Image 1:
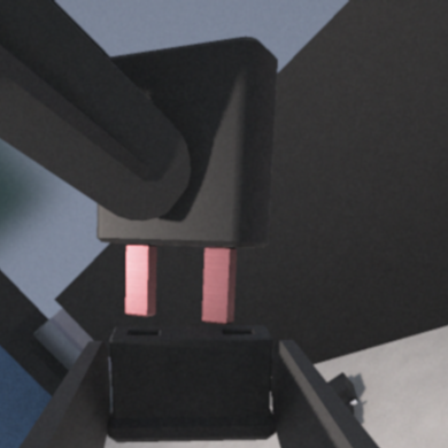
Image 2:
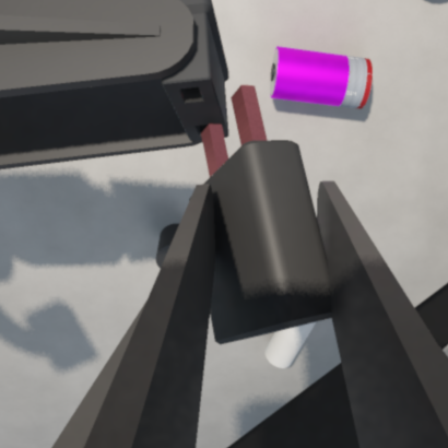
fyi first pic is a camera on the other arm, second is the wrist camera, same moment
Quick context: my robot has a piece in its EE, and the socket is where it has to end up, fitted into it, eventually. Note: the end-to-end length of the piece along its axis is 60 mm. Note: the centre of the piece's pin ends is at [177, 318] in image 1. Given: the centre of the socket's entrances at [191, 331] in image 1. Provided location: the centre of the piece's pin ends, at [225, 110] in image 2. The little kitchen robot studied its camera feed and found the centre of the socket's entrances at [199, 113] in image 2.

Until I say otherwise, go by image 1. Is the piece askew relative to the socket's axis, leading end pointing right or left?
Left
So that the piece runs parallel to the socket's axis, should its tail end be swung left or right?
Left
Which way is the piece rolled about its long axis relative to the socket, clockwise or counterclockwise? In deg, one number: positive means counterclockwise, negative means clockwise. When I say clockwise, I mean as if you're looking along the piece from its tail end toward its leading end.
-30
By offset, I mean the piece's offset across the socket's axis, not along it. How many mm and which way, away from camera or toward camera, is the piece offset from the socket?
7.6 mm away from the camera.
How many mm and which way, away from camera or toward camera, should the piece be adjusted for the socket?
7.6 mm toward the camera.
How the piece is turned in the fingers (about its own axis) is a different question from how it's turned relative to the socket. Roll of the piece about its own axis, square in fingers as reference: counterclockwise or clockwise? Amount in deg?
Clockwise, 27 degrees
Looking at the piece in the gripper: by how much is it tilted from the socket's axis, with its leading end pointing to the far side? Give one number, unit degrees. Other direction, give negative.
-7
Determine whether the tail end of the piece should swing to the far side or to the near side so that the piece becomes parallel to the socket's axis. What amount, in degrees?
Near side, 7 degrees
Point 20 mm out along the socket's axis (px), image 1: [191, 245]
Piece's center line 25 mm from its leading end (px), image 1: [180, 214]
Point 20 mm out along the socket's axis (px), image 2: [203, 181]
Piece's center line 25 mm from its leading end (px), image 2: [243, 196]
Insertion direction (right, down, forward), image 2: [-0.10, -0.95, 0.29]
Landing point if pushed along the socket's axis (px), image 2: [225, 105]
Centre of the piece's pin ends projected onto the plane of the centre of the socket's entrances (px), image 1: [177, 324]
